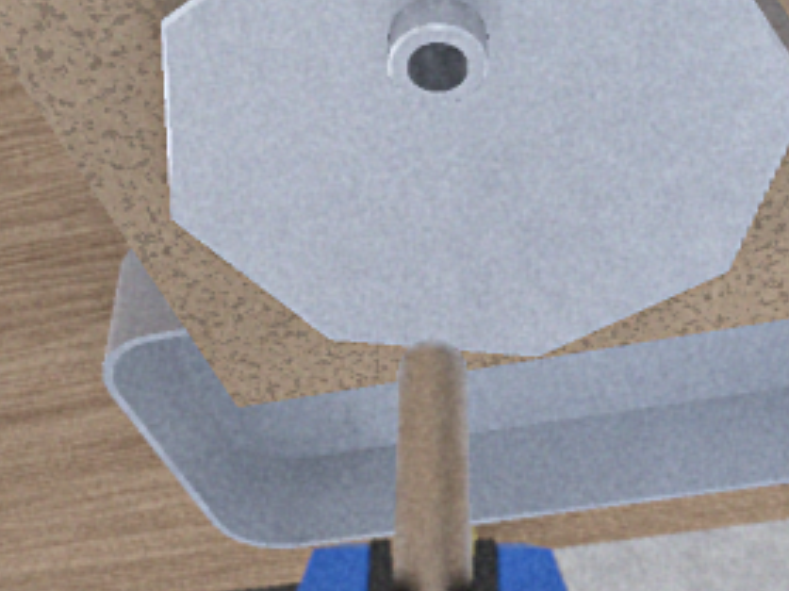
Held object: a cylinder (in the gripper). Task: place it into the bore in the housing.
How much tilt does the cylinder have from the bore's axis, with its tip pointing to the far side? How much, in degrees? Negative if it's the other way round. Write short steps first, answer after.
If it were straight, the cylinder would be seen about 52° from end-on
It's seen about 52° from end-on
Its rear end leans 52 - 52 = 0°
So: 0
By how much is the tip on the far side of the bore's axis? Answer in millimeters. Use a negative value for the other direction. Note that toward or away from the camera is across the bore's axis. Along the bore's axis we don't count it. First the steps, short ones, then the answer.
Tip at (432, 346), bore at (437, 67)
Gap along the axis ≈ 40.8 mm
Pushed straight in, it lands at (432, 68)
Its miss has a component of 0.5 px to the far side
Scale that way ≈ 6.98 px/mm
Offset = 0.5 / 6.98 = 0.1 mm
So: 0.1
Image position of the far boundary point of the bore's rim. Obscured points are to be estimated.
(437, 92)
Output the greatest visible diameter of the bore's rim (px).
62 px
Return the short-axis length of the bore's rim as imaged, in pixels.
49 px
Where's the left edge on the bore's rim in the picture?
(406, 67)
